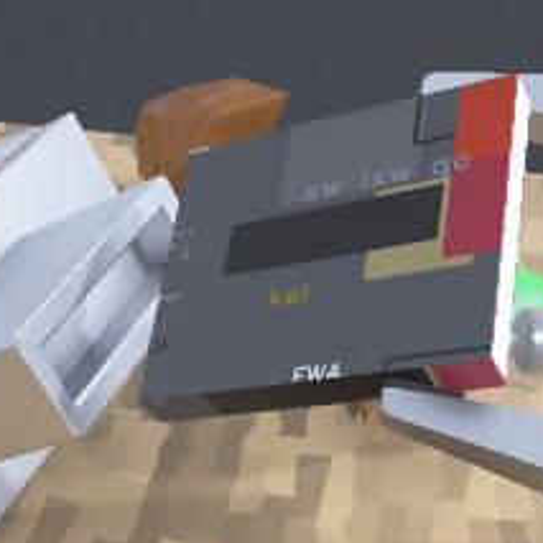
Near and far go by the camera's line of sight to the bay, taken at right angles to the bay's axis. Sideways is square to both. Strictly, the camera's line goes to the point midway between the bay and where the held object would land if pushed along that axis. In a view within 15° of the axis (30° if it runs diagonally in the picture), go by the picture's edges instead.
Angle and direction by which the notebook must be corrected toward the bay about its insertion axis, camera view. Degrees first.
28° clockwise

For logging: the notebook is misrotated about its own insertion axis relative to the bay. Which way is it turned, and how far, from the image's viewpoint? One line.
counterclockwise 28 degrees

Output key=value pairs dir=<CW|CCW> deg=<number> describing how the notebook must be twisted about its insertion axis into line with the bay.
dir=CW deg=28

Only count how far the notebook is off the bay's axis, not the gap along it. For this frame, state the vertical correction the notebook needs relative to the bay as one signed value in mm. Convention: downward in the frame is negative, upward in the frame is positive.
+2 mm

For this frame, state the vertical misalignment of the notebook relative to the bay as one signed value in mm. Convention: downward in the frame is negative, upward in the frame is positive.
-2 mm

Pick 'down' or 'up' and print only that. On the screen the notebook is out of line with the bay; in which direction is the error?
down

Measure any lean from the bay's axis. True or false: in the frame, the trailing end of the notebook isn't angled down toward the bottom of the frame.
False
